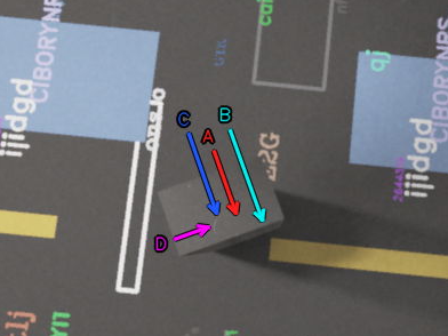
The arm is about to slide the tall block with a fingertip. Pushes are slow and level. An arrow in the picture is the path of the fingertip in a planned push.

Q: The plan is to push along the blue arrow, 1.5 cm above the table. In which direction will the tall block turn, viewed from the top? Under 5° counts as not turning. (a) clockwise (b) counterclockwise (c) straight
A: b
